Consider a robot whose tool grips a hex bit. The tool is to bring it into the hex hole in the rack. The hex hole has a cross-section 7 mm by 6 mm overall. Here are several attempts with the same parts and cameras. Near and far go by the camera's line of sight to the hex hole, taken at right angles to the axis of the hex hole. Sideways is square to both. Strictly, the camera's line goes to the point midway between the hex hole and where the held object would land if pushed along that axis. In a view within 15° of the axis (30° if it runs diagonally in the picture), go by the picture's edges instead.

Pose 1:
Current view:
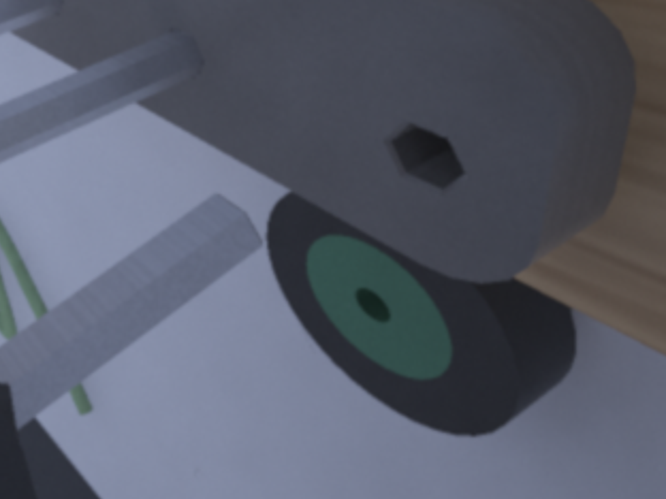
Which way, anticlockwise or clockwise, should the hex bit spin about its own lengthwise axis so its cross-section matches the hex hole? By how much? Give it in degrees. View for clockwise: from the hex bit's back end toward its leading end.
anticlockwise, 4.0°
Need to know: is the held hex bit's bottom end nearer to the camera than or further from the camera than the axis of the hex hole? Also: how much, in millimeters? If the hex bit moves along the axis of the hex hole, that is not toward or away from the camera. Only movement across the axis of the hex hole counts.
further, 3 mm
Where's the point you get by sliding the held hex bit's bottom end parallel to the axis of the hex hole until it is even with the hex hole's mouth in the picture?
(383, 141)

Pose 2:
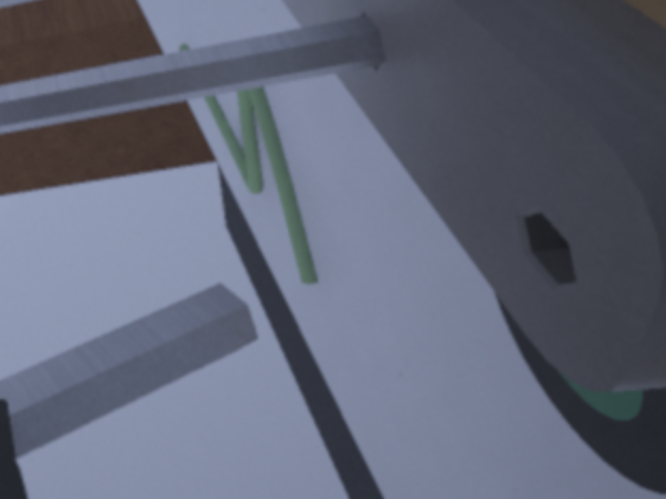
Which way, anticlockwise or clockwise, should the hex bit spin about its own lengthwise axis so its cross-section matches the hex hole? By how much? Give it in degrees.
clockwise, 9.8°
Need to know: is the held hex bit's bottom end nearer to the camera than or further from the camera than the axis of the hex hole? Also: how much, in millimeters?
further, 4 mm
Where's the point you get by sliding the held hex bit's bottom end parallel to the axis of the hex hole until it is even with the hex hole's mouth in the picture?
(537, 279)
